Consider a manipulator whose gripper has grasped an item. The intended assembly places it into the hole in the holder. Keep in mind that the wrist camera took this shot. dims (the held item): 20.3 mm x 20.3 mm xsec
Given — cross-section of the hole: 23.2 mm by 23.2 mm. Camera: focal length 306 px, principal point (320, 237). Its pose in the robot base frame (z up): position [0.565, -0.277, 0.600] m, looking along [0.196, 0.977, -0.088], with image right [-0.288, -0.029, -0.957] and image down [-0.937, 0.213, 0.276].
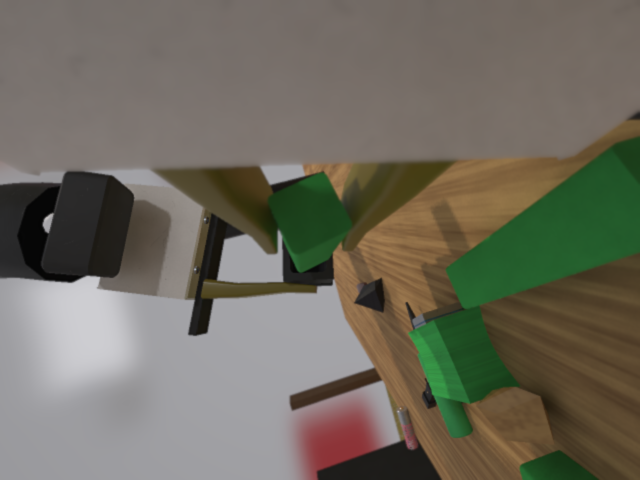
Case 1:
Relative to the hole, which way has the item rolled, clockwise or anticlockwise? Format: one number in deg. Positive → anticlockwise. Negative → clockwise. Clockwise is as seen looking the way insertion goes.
+24
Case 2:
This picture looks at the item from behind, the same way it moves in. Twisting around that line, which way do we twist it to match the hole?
Clockwise.
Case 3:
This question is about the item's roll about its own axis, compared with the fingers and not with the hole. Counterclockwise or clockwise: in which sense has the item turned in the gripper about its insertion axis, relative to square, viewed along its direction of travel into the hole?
Counterclockwise
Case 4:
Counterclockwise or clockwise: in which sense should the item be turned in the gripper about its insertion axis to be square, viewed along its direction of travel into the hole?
Clockwise
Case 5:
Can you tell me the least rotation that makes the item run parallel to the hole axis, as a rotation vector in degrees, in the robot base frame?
[-1, 0, 3]
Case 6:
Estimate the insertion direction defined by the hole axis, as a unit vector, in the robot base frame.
[0.00, 1.00, 0.00]
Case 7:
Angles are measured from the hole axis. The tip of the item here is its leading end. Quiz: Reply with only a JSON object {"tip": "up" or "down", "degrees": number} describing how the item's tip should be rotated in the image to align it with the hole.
{"tip": "down", "degrees": 2}
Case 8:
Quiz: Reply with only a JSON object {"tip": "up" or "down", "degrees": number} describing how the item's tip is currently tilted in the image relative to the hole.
{"tip": "up", "degrees": 2}
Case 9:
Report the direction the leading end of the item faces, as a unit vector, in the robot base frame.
[0.05, 1.00, 0.01]
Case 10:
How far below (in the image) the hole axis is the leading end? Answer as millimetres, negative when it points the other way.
+0.2
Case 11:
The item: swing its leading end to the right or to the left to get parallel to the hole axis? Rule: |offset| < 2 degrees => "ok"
ok
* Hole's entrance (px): (307, 254)
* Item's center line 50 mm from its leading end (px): (308, 235)
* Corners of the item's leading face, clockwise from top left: (284, 242), (315, 227), (330, 258), (299, 273)
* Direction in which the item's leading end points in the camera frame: [-0.05, 0.17, 0.98]
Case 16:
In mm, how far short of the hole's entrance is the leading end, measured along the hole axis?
Unclear when looking along the axis: about 0 to 21 mm. A side view would settle it.
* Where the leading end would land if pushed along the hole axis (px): (307, 254)
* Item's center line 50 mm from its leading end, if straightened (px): (305, 230)
